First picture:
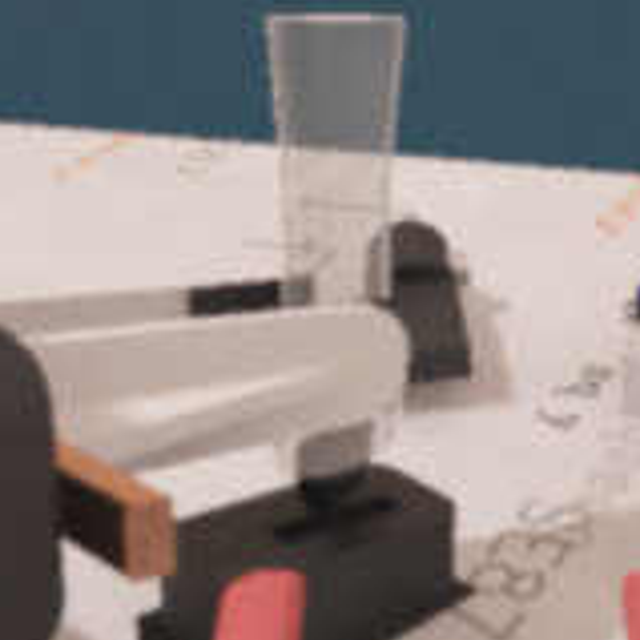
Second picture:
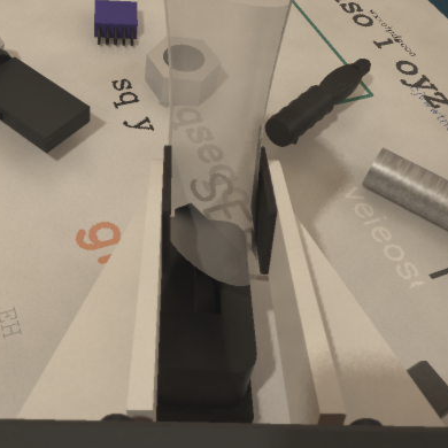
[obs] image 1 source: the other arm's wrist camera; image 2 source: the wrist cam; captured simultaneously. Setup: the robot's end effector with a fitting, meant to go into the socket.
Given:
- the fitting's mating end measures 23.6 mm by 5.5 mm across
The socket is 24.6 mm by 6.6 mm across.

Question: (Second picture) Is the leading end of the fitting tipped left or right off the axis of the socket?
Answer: Right
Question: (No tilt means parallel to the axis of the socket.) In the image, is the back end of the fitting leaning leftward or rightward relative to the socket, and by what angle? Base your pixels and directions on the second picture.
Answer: Leftward, 6°
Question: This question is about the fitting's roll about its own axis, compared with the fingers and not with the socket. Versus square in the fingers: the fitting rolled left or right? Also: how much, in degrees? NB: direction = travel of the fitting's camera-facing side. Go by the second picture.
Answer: 32 degrees right
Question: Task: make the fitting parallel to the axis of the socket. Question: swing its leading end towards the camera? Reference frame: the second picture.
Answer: No
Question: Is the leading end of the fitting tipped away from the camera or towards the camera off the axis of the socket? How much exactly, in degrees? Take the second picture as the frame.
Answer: 4 degrees towards
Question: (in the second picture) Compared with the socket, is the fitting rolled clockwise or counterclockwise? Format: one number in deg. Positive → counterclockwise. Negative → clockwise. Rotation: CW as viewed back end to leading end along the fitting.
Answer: 32
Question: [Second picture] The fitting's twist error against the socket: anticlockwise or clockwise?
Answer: The twist error is anticlockwise.
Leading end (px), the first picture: (335, 497)
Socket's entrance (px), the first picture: (334, 516)
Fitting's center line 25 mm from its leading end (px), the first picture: (336, 361)
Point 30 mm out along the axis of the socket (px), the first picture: (334, 358)
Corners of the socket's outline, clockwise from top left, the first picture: (267, 528), (377, 492), (399, 505), (288, 542)
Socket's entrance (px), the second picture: (208, 275)
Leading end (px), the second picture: (204, 264)
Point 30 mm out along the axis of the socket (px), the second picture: (225, 196)
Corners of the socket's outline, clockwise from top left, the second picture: (195, 242), (218, 243), (221, 312), (197, 310)
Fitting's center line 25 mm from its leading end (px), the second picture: (208, 193)
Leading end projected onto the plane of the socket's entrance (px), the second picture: (203, 271)
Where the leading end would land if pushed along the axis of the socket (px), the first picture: (335, 512)
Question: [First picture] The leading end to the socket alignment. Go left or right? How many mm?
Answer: 0 mm
